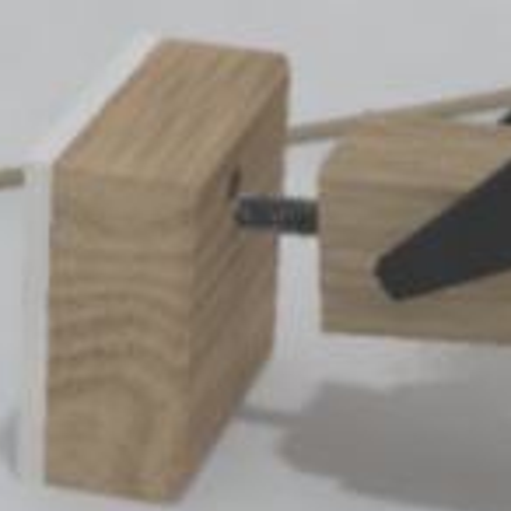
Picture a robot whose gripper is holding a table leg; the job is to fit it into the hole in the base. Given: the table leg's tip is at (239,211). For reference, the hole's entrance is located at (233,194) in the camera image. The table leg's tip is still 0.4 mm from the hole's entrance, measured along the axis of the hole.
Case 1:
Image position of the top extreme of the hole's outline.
(237,169)

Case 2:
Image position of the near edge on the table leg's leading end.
(233,210)

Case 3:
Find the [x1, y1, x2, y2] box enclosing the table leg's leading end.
[232, 191, 245, 230]

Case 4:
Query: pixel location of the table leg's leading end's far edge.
(244,211)

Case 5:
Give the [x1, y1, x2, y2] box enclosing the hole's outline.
[226, 169, 240, 219]

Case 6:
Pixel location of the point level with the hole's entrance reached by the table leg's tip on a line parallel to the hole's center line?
(236,210)

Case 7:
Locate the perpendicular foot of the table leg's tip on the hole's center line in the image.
(236,194)

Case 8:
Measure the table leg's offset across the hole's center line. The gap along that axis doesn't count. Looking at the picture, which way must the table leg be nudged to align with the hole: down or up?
Up

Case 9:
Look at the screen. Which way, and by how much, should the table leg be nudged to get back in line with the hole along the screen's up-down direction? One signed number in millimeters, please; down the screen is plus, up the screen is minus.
-2 mm

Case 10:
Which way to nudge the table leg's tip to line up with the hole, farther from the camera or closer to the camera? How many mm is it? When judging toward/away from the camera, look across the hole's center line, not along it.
Unclear from this view: somewhere between 10 mm closer and 0 mm. I'd look again from closer, or from another side.

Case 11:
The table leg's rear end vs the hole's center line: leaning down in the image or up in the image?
Up

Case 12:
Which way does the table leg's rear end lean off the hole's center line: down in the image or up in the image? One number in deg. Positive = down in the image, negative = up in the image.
-3
